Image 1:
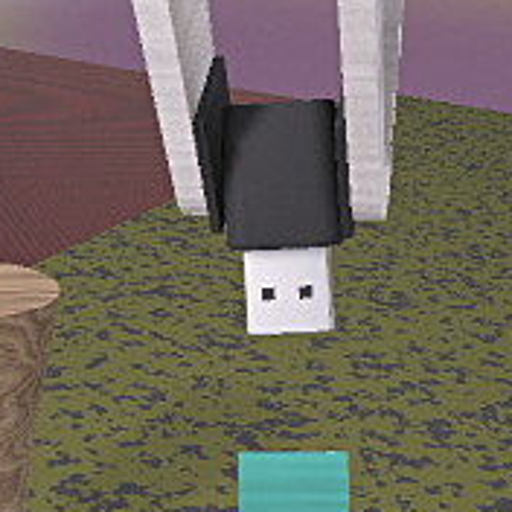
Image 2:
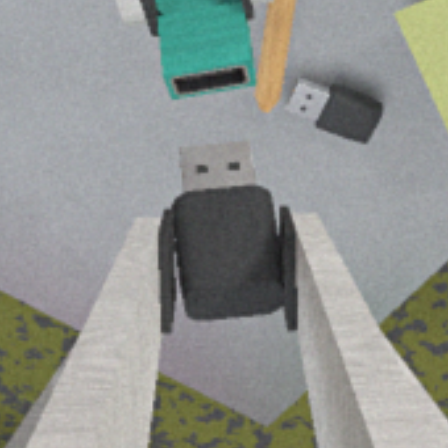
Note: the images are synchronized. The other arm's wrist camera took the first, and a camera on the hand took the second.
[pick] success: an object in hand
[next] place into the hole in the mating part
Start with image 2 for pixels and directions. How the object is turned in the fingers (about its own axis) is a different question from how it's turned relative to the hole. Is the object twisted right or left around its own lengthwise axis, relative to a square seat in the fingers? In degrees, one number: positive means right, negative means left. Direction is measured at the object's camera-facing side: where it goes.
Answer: -1
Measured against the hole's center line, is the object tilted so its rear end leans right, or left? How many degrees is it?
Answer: right, 1 degree
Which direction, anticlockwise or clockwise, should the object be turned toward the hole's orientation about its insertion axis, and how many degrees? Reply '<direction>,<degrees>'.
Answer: anticlockwise,9
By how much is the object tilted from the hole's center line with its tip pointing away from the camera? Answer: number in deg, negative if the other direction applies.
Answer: 12
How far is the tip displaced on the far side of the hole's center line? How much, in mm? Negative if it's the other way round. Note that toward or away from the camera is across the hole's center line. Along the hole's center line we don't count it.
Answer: -4.1
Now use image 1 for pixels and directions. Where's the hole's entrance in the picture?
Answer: [293, 452]
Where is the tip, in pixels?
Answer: [291, 331]
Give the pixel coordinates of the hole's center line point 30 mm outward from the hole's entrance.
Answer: [290, 247]
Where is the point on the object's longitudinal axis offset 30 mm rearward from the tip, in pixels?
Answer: [279, 112]
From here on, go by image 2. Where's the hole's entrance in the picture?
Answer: [210, 80]
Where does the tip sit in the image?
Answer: [215, 151]
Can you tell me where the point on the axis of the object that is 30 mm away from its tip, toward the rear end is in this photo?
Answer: [233, 295]
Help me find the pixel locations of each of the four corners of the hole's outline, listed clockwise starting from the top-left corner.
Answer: [172, 78], [243, 66], [247, 82], [178, 94]
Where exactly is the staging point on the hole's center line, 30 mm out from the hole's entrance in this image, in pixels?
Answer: [226, 228]
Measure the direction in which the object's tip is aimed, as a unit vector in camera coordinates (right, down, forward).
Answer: [-0.10, -0.76, 0.64]
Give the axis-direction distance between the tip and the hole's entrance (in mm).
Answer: 17.2 mm
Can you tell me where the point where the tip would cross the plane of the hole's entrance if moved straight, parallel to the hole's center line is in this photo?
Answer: [206, 67]
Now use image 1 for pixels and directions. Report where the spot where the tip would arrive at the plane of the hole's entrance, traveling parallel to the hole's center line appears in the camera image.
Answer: [293, 452]
